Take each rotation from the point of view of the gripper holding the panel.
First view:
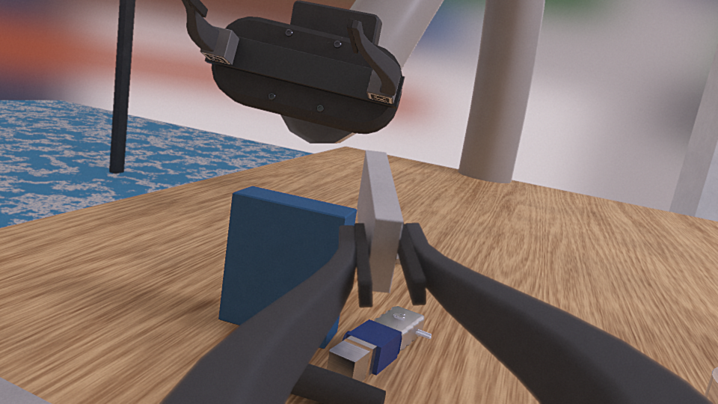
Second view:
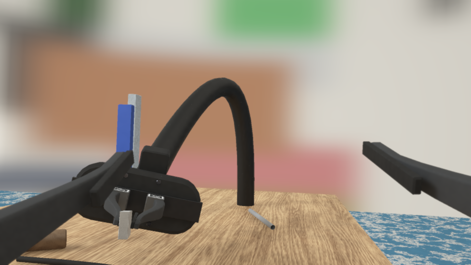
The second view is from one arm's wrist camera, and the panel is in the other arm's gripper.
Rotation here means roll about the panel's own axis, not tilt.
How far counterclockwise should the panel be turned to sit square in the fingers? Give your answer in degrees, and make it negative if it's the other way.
10

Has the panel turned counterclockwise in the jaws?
No
